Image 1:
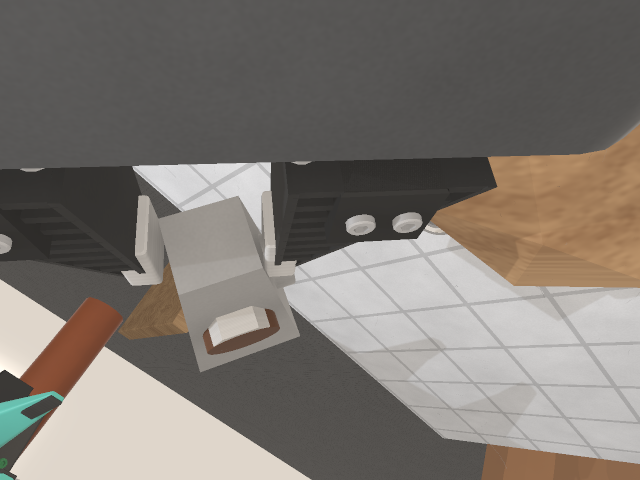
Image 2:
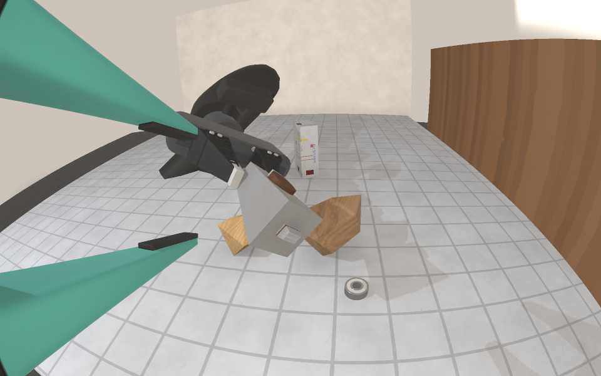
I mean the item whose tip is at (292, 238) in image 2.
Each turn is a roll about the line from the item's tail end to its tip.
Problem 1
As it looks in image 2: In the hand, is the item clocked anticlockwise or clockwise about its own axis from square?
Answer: Clockwise

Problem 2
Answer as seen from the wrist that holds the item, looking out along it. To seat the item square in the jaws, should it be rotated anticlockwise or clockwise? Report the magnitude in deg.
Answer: Clockwise, 14.4°

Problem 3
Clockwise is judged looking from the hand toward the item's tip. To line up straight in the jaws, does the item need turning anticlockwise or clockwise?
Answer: Clockwise
